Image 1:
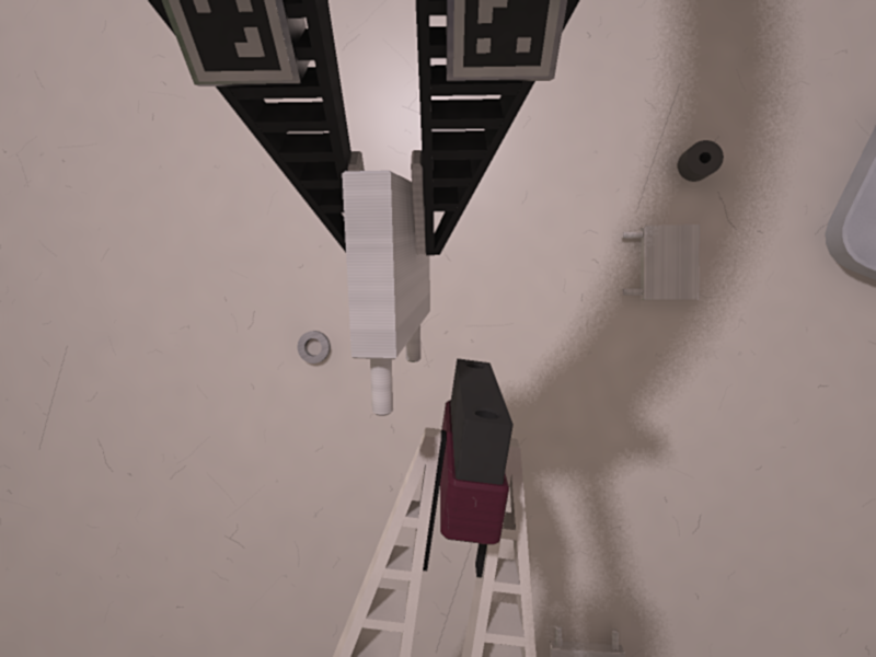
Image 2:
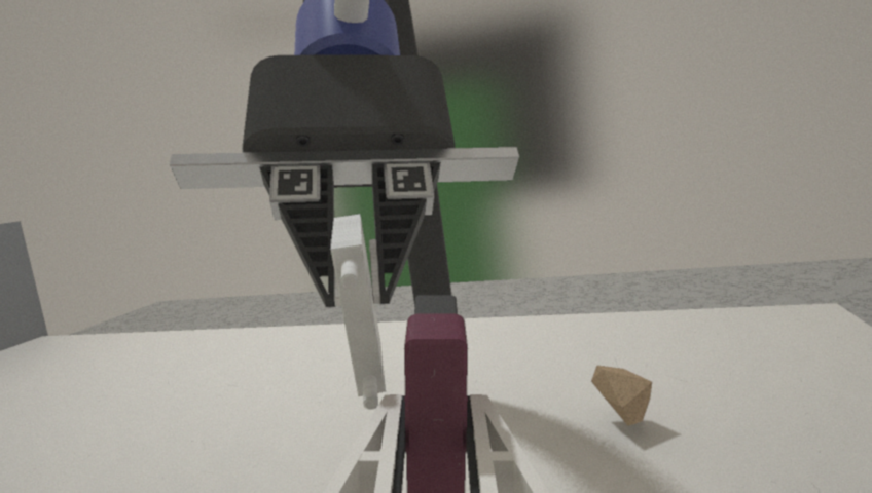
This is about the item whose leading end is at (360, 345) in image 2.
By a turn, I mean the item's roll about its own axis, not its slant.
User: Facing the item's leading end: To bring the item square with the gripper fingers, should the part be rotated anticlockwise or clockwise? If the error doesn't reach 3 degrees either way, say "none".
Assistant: Clockwise

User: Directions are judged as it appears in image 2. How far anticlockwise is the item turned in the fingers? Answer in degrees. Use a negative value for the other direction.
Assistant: 6
